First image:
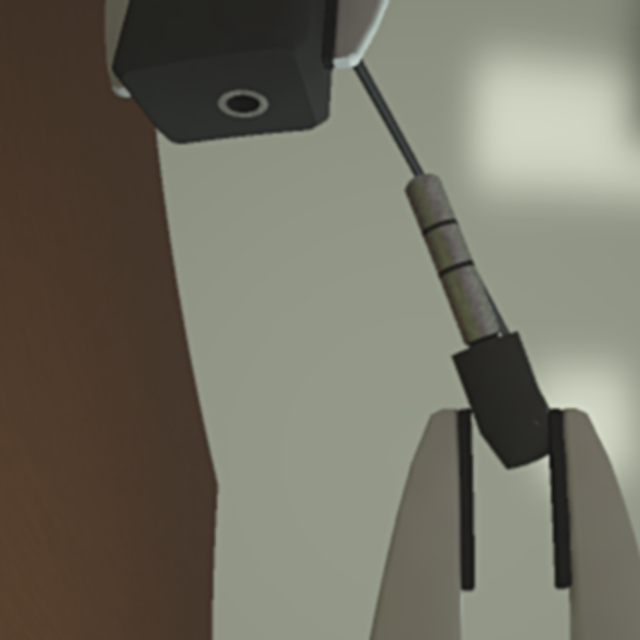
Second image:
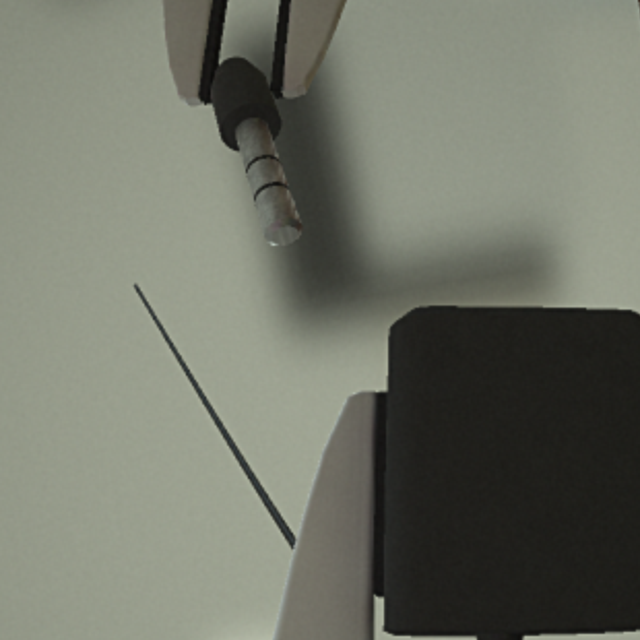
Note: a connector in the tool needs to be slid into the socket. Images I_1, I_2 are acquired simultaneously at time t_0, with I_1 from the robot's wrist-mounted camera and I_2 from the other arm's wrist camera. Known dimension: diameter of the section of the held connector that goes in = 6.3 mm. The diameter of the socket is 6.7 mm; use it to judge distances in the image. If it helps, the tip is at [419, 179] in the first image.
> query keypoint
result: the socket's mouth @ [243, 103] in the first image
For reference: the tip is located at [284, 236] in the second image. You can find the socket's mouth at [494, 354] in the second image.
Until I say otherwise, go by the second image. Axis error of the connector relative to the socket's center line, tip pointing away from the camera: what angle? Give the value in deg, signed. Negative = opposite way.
-10
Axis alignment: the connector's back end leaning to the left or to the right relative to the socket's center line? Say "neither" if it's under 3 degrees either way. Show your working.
Tip at [284, 236]
50 mm back along its center line: [234, 73]
If it were straight, that would be at [312, 32]
The difference has a component of 80.0 px to the left
At about 4.87 px/mm, that's 80.0 / 4.87 = 16.4 mm
Its back end leans asin(16.4 / 50) = 19° that way, so its tip points to the right
=> Left
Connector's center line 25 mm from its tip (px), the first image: [473, 314]
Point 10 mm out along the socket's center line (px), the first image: [237, 147]
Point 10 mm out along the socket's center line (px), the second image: [492, 296]
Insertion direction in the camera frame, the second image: [0.00, 0.96, -0.27]
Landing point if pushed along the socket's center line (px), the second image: [273, 349]
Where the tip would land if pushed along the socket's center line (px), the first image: [419, 84]
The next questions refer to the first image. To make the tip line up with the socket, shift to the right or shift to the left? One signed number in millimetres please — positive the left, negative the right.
32.1
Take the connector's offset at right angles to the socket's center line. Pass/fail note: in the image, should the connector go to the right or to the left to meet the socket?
To the left
